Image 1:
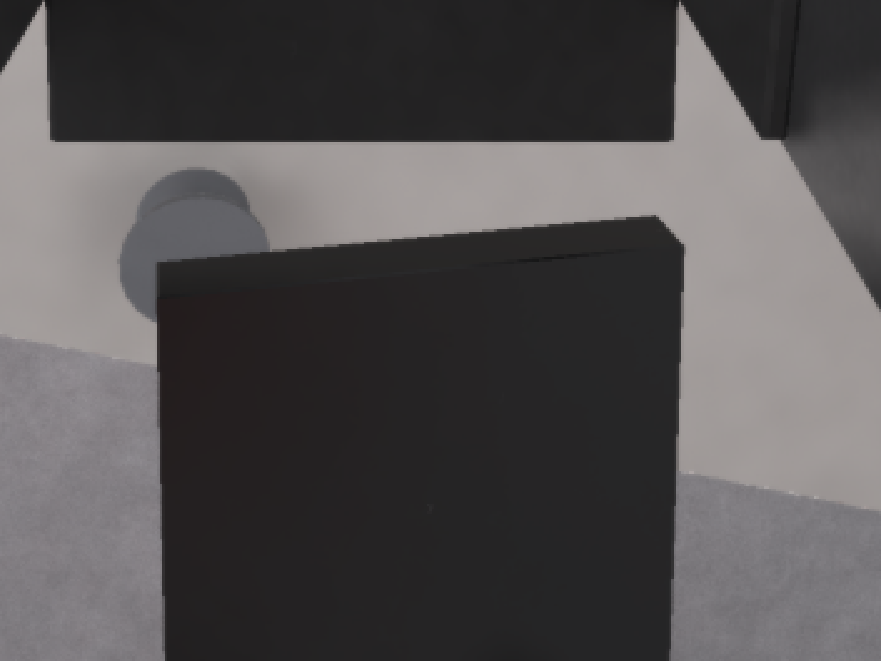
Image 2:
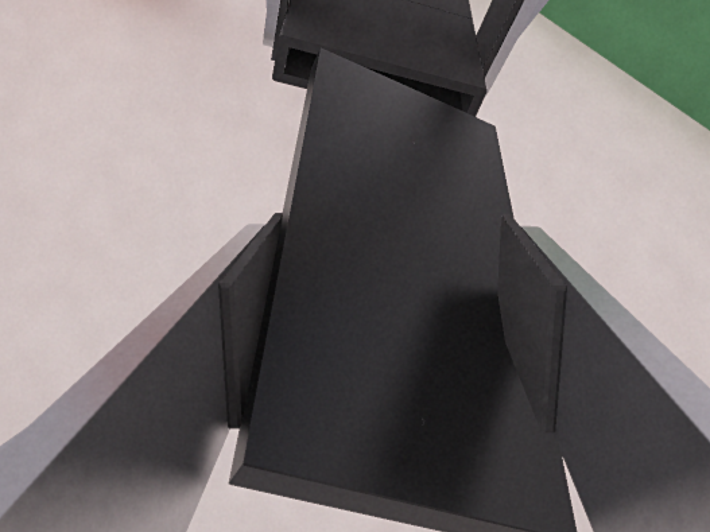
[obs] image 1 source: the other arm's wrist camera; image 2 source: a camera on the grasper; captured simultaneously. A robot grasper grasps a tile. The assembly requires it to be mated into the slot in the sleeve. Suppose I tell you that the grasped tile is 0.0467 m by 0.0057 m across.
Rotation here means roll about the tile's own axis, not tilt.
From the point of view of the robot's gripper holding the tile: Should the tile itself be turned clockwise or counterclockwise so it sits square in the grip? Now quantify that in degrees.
26° counterclockwise

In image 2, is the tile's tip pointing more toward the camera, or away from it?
Away

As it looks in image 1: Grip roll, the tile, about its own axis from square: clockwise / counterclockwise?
Counterclockwise
